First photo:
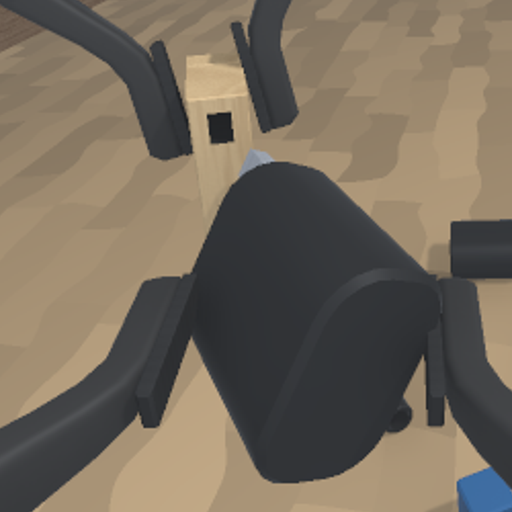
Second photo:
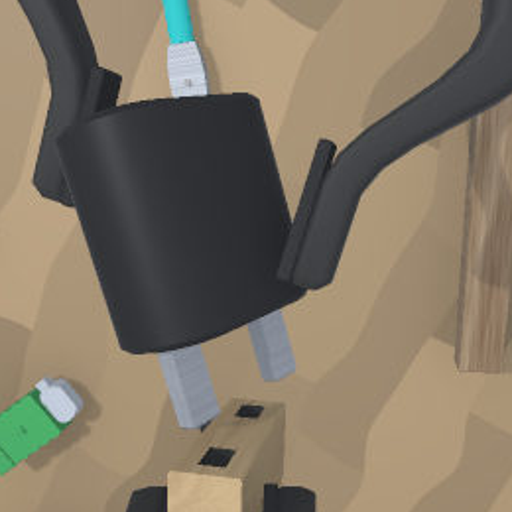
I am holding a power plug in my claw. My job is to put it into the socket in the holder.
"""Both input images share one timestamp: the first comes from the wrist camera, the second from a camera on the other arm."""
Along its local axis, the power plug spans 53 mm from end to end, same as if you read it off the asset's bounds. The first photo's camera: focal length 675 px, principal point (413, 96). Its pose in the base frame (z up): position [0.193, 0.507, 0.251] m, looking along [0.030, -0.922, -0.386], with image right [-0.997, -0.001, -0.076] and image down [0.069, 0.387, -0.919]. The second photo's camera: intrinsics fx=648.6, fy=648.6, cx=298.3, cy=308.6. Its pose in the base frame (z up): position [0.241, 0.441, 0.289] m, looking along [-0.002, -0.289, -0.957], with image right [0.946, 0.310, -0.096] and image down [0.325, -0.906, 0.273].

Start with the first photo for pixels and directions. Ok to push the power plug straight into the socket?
Not yet. Swing the power plug's back end 17° left, pivoting on its tip. Twist it 30° counterclockwise, as seen from its back end. Shift the power plug 6.1 mm toward the camera. Then push it straight in.

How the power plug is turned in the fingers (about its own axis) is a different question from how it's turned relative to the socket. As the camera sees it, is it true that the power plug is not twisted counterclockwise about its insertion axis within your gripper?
Yes

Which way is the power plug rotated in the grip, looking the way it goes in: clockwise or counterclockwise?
clockwise
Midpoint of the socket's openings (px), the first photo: (226, 174)
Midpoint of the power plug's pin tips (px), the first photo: (230, 210)
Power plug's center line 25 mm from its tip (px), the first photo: (279, 276)
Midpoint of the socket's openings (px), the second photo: (235, 432)
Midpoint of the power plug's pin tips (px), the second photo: (243, 398)
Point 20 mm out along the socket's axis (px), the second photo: (237, 324)
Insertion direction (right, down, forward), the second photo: [-0.04, 0.98, 0.20]
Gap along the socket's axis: 4.4 mm
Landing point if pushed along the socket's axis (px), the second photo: (243, 420)
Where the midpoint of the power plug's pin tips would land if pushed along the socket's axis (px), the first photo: (229, 198)

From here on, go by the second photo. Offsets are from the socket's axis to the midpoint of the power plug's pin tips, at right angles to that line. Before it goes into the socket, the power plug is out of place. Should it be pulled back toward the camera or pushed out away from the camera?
Pulled back
